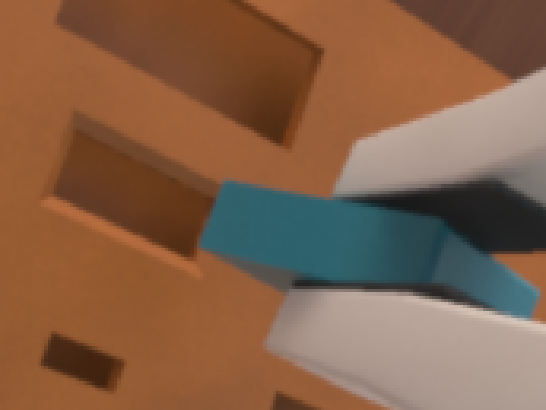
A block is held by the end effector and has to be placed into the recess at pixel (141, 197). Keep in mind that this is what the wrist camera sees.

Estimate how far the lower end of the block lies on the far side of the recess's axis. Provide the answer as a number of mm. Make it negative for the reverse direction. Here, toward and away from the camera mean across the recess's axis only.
9
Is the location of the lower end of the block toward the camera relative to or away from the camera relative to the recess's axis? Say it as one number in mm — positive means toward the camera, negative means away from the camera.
-9
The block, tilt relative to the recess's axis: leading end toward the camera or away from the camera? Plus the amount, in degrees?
Toward, 12 deg
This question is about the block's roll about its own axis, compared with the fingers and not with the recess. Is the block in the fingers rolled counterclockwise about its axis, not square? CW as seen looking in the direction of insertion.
Yes
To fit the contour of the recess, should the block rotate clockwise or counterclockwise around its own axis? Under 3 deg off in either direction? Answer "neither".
neither
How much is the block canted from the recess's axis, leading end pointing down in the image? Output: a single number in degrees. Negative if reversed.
-10
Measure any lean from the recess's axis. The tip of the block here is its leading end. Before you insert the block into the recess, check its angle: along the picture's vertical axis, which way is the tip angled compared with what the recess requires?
Up
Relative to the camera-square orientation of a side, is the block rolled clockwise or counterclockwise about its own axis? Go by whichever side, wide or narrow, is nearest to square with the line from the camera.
Clockwise
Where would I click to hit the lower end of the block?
(261, 244)
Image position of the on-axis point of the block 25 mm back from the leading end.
(445, 287)
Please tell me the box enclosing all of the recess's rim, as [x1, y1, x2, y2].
[55, 128, 221, 262]
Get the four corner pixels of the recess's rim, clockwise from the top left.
(80, 128), (221, 199), (199, 262), (55, 195)
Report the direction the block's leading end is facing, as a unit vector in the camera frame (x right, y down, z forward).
[-0.62, -0.22, 0.76]
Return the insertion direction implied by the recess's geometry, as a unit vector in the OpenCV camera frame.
[-0.44, -0.06, 0.90]
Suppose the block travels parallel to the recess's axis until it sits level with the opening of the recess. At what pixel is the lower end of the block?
(199, 243)
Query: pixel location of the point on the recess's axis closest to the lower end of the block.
(199, 194)
